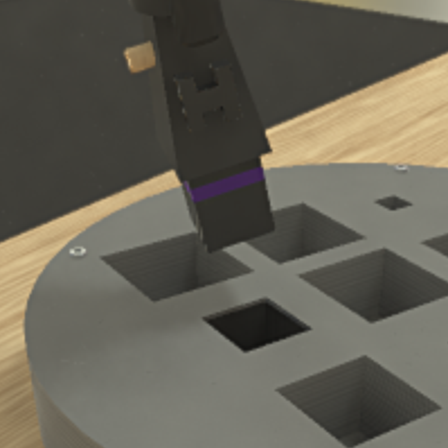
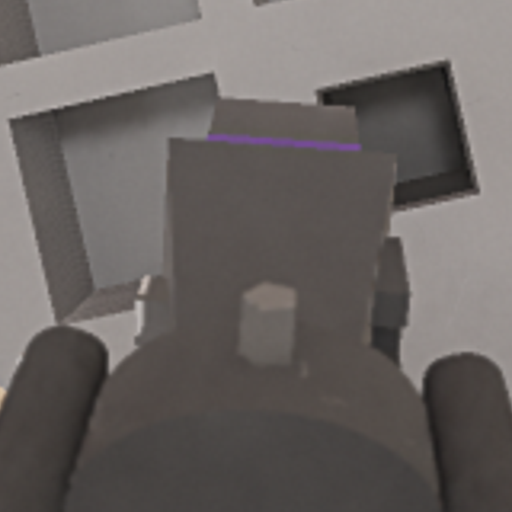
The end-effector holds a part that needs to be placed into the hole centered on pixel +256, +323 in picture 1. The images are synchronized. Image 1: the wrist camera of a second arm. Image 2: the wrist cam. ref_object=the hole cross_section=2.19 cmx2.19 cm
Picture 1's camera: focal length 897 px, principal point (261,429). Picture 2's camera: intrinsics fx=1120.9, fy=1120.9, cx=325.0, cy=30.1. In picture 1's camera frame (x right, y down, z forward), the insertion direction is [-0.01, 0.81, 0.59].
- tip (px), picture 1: (232,226)
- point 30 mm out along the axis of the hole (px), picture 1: (256,225)
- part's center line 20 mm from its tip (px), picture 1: (217,163)
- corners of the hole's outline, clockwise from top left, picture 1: (204,318), (265,298), (308,328), (245,350)
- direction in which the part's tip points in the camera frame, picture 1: [0.19, 0.70, 0.69]
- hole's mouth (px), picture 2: (397,141)
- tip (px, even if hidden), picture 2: (281,163)
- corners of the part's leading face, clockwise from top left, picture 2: (221,98), (351,107), (340,226), (214,217)
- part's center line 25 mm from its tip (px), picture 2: (276,235)
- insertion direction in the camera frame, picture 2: [0.06, -0.02, 1.00]
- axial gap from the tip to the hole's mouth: 22.9 mm
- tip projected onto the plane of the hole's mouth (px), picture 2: (294,144)
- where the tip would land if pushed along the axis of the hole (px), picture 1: (233,297)

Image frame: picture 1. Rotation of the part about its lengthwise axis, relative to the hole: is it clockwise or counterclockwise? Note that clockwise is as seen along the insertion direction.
clockwise

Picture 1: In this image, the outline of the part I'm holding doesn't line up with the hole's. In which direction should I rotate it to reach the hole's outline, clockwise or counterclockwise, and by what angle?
Counterclockwise, 18.0°.

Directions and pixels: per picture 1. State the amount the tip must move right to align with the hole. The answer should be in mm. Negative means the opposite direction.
6.7

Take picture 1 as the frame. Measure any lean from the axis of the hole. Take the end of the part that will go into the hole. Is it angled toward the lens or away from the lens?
Away from the lens

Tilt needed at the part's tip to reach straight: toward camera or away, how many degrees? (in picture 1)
Toward, 8.3°

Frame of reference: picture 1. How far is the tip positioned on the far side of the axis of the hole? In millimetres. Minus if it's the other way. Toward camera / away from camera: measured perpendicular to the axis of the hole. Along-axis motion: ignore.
16.3

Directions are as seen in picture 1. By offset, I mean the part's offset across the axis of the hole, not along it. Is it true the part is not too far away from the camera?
No

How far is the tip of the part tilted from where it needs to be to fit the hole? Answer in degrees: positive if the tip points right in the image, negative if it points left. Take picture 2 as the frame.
-3.6°

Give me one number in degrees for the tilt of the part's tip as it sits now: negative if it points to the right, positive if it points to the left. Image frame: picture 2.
+3.6°
